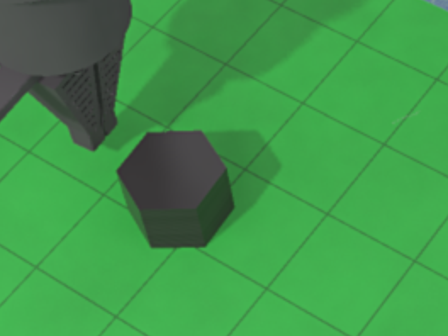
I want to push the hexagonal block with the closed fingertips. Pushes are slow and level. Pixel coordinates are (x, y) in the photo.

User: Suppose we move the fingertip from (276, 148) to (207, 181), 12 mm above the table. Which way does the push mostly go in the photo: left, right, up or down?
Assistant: left

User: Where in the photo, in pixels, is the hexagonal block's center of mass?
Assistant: (176, 189)

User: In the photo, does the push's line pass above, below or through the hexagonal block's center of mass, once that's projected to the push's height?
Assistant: Through it

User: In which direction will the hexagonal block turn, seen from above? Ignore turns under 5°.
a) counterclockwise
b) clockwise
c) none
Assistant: c
